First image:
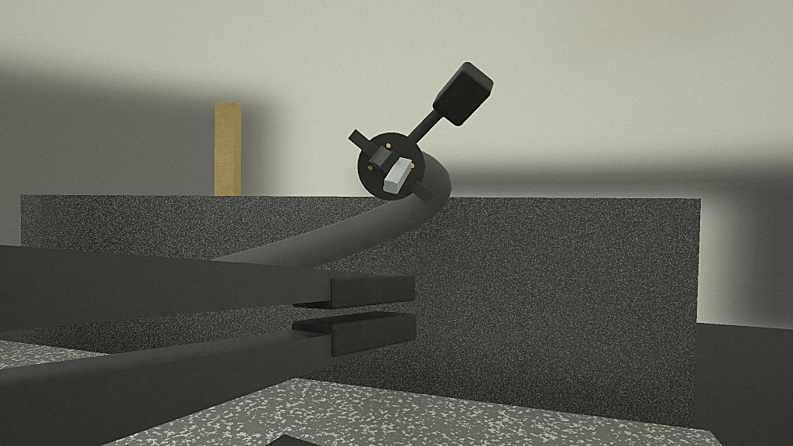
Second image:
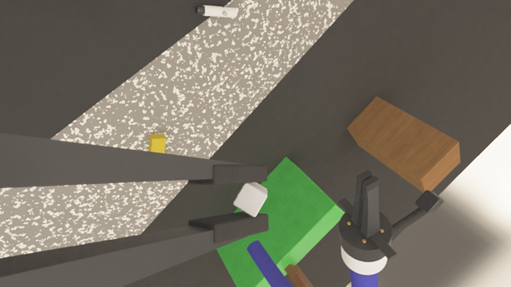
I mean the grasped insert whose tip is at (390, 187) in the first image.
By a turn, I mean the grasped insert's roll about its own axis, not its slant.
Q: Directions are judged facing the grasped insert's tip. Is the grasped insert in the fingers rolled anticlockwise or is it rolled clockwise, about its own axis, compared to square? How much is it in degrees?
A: 32 degrees anticlockwise
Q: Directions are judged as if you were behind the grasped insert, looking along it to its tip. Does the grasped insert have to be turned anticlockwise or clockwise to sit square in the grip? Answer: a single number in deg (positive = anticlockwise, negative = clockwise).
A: 32
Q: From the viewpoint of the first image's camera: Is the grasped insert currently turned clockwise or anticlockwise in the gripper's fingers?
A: anticlockwise
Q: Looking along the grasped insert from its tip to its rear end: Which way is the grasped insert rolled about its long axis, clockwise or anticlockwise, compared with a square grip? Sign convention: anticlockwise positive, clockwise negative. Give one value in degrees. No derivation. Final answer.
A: 32
